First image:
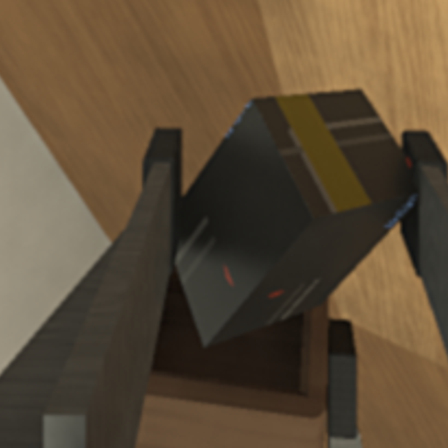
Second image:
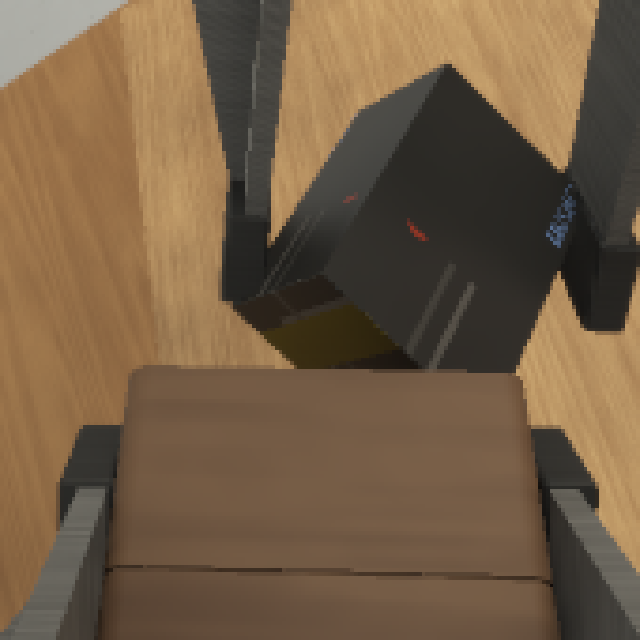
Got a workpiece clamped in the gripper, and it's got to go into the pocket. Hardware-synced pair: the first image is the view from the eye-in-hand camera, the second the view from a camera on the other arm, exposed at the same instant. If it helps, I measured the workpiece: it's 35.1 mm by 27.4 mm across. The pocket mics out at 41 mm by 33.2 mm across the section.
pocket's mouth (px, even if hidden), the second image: (323, 447)
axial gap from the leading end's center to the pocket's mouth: 13 mm
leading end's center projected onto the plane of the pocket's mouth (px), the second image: (355, 450)
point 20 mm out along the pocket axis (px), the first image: (222, 246)

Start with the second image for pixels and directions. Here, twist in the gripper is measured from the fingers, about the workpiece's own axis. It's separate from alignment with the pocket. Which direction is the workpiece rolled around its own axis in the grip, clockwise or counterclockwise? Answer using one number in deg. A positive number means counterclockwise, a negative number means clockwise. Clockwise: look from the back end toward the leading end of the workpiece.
30

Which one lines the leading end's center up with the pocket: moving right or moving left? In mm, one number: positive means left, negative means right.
5

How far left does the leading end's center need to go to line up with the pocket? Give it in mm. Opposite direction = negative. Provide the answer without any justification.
5

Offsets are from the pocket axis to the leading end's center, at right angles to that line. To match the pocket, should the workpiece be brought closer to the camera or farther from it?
Closer

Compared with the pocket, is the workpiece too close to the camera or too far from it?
Too far
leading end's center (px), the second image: (353, 367)
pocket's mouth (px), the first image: (223, 301)

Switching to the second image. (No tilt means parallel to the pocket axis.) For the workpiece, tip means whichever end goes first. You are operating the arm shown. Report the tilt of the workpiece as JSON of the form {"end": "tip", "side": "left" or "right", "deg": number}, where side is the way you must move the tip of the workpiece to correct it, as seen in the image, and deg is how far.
{"end": "tip", "side": "right", "deg": 27}

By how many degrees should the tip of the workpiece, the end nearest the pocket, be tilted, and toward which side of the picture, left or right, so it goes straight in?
27° to the right

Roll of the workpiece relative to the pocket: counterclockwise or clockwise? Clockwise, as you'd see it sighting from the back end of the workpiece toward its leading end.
counterclockwise

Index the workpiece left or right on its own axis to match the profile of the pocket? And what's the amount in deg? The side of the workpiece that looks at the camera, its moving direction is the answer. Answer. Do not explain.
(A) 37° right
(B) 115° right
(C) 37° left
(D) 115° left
C
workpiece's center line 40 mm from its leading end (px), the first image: (323, 165)
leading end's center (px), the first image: (242, 266)
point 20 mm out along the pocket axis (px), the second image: (322, 323)
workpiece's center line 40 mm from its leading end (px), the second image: (452, 183)
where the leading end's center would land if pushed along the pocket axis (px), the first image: (242, 301)

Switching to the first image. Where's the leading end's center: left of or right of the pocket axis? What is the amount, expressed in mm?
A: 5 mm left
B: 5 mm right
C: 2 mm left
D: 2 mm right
B

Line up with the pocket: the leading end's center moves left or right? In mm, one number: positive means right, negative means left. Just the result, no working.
-5
